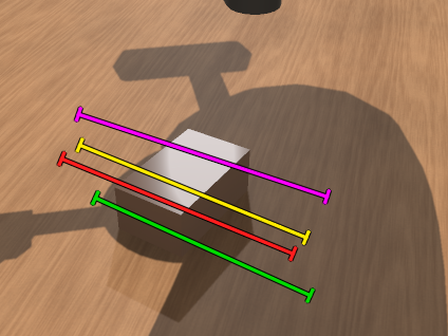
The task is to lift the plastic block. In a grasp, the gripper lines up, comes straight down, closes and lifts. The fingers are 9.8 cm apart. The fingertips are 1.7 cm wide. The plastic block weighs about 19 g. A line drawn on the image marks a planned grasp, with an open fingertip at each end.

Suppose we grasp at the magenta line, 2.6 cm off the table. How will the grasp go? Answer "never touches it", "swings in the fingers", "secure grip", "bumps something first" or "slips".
never touches it
